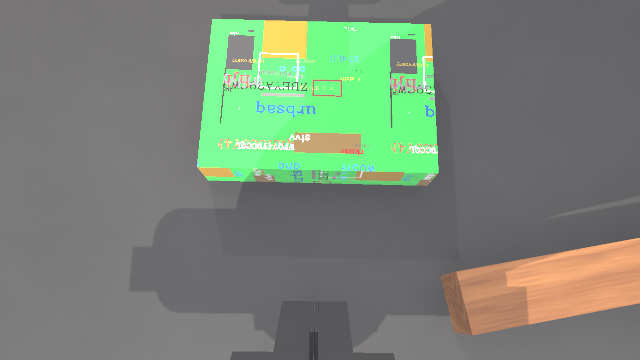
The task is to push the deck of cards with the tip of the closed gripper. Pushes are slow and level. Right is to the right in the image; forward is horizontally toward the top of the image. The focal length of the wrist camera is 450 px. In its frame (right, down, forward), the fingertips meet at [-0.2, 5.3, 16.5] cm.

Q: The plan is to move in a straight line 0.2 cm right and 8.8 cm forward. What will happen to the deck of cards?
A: It slides along with almost no turn.

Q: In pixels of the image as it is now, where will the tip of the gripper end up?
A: [318, 105]

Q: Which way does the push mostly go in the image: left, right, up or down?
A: up

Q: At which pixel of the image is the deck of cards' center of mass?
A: [319, 102]

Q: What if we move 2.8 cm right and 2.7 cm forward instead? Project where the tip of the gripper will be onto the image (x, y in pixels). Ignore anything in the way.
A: [387, 251]
